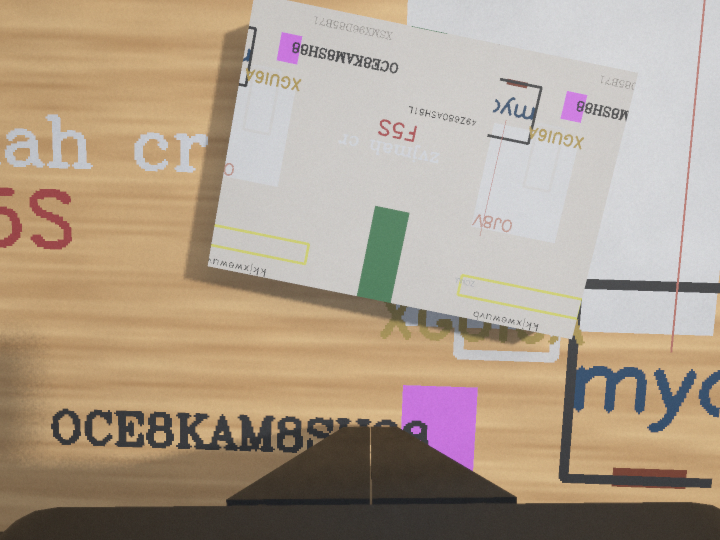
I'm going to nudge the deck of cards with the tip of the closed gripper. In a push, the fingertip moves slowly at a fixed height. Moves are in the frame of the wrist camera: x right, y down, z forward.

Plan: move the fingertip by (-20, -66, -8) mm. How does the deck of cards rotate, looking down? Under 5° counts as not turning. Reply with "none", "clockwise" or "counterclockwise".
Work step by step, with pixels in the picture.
The push goes from (370, 436) to (289, 178).
In the picture, it goes mostly up.
The center of mass is at (415, 173).
The push's line passes left of the center of mass.
Pushing up, left of the center of mass, turns it clockwise.
Answer: clockwise
